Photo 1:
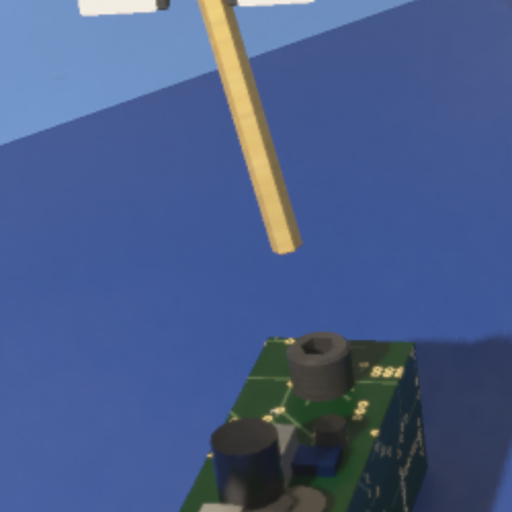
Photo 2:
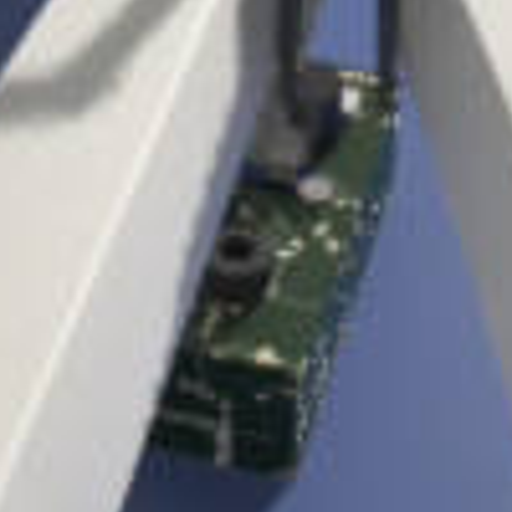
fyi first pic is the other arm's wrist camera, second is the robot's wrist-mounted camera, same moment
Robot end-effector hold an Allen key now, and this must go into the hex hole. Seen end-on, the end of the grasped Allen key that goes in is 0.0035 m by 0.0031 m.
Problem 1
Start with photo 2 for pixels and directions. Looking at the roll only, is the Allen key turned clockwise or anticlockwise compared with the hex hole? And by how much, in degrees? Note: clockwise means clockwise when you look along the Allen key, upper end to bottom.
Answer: Hard to tell from this view: somewhere between 6° anticlockwise and 37° anticlockwise. A closer look or another angle would help.

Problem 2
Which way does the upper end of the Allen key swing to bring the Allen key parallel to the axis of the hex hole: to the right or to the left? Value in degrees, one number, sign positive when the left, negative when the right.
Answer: +9

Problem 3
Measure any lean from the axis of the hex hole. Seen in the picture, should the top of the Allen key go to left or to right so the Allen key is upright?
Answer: left
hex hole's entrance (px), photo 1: (318, 346)
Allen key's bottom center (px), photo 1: (288, 249)
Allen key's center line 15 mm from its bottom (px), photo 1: (252, 127)
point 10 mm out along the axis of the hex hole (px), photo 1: (308, 271)
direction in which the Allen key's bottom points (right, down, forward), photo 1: [0.26, 0.92, 0.31]
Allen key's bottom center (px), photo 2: (258, 153)
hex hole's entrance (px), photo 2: (237, 248)
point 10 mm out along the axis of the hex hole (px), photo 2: (238, 179)
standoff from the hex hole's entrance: 13.3 mm
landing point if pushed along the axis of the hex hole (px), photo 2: (256, 246)
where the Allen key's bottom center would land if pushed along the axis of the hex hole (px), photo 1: (301, 349)
